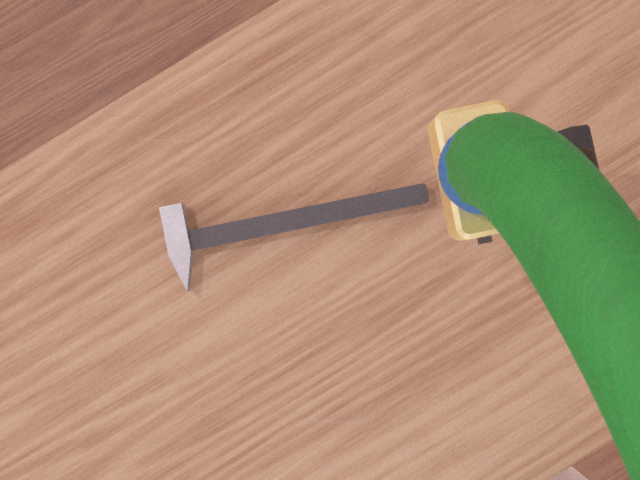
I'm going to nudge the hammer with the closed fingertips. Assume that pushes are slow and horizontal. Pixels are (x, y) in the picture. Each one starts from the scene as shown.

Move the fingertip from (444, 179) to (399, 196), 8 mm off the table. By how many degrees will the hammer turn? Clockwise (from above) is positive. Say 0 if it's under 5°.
0

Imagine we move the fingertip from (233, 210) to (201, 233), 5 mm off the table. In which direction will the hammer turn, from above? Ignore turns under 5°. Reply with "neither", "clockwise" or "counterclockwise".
clockwise

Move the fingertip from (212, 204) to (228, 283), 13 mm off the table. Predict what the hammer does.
It slides, and turns clockwise by about 60° (seen from above).

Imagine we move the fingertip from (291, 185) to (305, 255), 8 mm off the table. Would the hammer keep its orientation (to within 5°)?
No.

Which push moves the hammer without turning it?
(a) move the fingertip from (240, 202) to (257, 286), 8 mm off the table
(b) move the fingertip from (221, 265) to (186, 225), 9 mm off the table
(b)

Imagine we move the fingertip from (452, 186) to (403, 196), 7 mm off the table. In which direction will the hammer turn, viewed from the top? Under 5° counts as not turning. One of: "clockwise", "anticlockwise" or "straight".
straight

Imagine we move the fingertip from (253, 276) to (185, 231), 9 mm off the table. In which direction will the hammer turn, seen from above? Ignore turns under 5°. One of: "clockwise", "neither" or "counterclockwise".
neither

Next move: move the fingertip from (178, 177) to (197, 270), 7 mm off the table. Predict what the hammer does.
It slides, and turns counterclockwise by about 30° (seen from above).

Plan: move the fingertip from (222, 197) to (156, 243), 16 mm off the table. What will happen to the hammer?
It slides, and turns counterclockwise by about 20° (seen from above).

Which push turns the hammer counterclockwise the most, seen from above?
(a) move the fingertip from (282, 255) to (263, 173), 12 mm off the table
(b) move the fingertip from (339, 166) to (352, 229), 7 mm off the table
(a)
